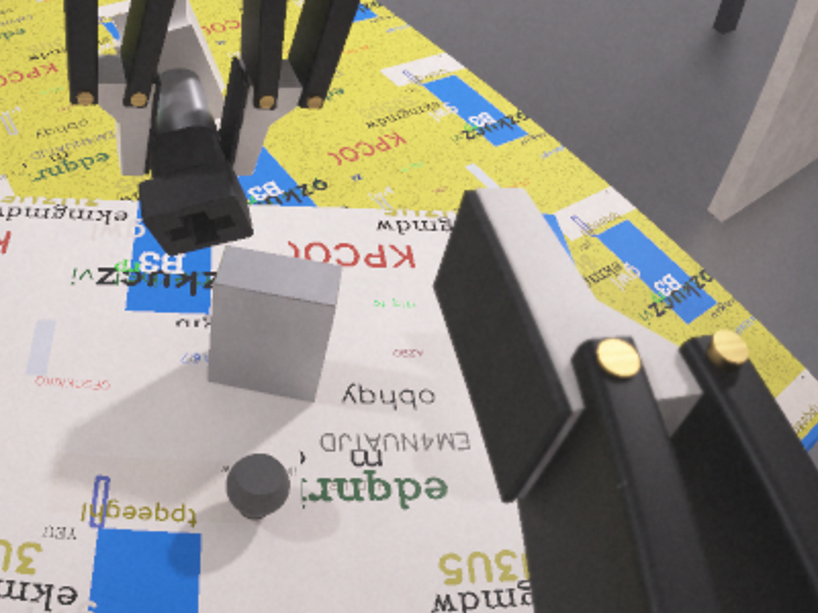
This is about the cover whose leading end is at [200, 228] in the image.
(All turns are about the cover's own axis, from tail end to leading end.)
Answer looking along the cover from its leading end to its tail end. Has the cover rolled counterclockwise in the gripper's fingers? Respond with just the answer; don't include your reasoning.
Yes
